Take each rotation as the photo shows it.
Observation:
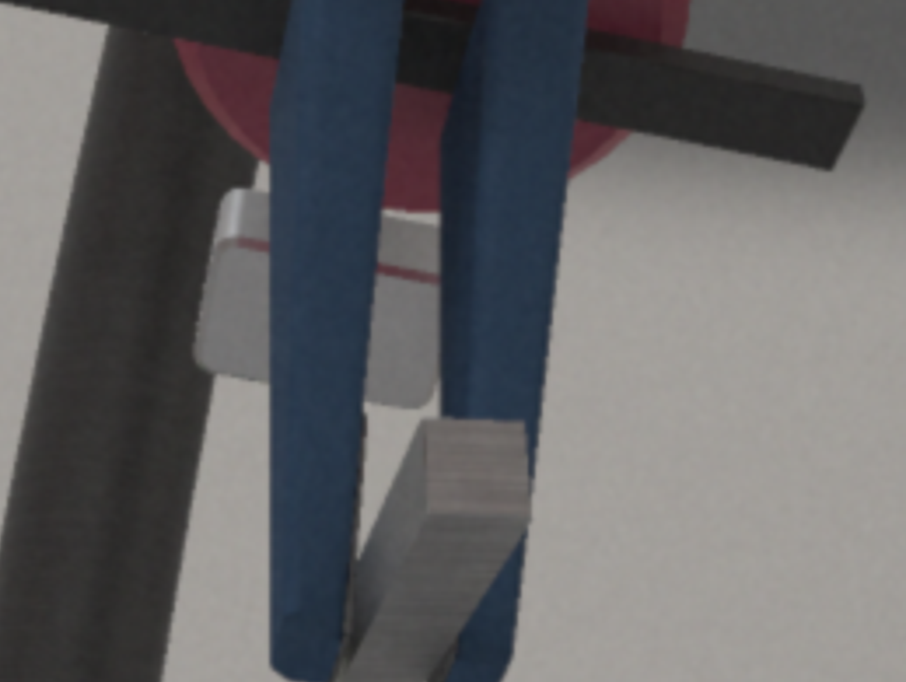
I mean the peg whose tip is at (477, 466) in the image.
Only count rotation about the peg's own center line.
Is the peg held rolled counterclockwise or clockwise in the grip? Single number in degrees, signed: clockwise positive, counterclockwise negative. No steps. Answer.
-8.4

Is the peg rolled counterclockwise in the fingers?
yes
